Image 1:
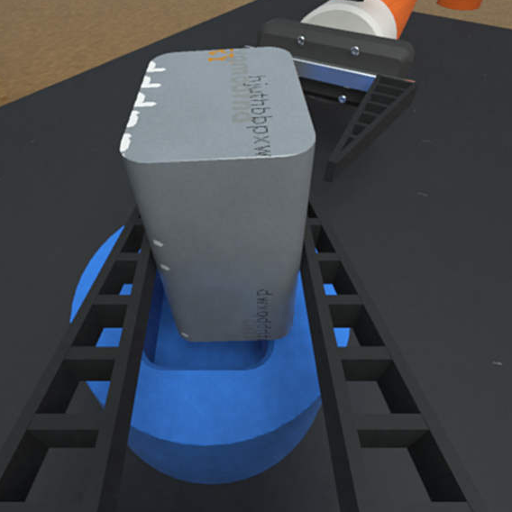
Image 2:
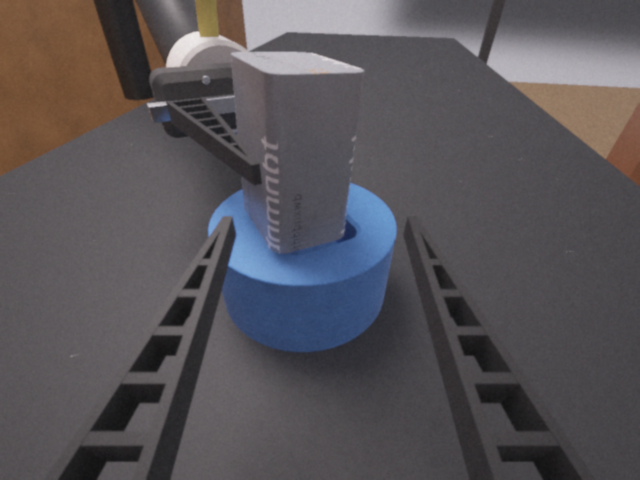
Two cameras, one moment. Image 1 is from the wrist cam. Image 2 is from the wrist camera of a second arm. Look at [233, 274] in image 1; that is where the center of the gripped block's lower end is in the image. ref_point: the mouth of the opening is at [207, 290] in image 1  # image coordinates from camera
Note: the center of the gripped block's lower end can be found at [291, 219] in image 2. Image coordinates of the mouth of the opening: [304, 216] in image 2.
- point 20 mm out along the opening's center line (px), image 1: [205, 258]
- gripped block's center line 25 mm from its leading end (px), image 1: [230, 232]
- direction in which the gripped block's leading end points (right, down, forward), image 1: [0.06, 0.73, 0.69]
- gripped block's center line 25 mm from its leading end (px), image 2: [292, 177]
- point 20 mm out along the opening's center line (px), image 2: [303, 185]
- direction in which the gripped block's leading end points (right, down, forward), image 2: [-0.06, 0.81, 0.58]
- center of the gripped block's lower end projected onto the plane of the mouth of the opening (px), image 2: [292, 225]
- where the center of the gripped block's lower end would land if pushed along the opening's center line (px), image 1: [233, 280]
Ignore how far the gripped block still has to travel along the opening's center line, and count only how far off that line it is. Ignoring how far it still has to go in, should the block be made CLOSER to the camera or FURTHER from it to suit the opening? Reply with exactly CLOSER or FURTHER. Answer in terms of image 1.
CLOSER
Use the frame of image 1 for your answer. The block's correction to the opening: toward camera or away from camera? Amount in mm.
Toward camera, 4 mm.
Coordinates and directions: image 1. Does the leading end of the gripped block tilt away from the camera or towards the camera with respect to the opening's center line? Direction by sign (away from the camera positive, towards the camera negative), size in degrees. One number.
1
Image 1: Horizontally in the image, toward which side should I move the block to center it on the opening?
The left.
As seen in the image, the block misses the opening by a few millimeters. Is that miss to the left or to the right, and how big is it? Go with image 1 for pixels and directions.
To the right, 10 mm
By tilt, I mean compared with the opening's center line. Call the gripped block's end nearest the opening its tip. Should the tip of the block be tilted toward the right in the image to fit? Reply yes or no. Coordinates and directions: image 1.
no
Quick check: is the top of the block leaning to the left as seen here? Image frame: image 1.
Yes.
